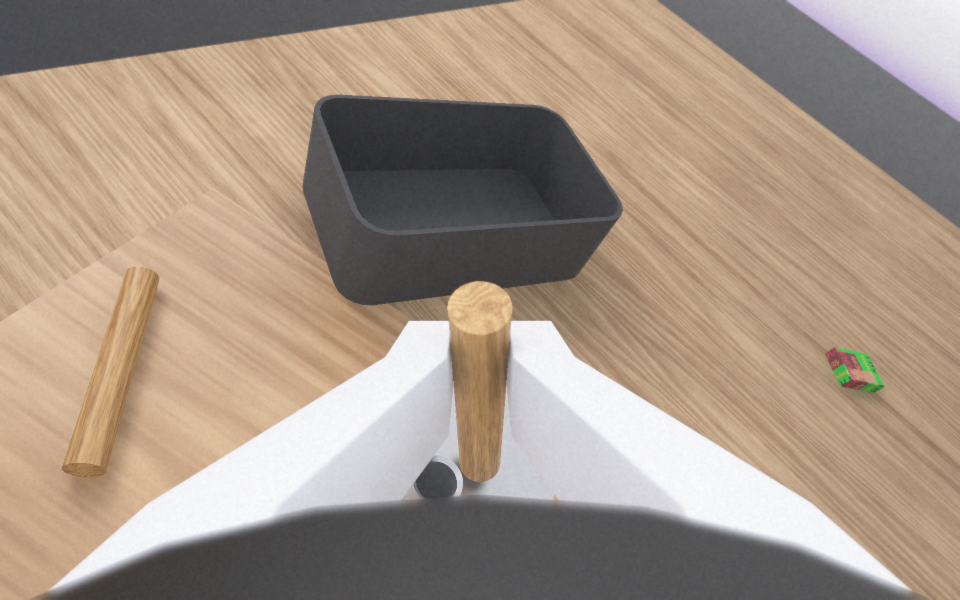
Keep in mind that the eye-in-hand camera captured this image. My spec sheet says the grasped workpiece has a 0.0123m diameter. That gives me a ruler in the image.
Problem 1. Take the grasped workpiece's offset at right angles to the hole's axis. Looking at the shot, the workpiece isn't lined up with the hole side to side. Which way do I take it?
Left
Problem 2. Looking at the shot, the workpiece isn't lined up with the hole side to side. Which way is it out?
Right
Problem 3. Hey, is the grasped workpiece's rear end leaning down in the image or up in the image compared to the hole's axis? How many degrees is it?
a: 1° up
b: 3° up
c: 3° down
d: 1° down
c
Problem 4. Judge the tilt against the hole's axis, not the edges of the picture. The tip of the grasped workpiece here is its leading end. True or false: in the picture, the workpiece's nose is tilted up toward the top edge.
True
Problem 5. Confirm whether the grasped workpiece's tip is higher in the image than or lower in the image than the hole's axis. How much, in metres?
Higher, 0.0056 m
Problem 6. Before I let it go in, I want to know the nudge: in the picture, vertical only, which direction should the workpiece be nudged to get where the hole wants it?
Down
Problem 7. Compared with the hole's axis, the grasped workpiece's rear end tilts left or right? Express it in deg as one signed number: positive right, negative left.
-20
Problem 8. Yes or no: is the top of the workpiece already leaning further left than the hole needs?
yes
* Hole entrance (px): [438, 480]
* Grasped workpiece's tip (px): [480, 461]
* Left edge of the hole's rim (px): [417, 477]
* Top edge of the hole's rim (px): [439, 459]
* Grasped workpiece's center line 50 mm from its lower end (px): [480, 384]
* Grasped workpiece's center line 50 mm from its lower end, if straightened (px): [549, 380]
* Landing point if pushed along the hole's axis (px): [475, 467]
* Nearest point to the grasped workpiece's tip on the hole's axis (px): [442, 474]
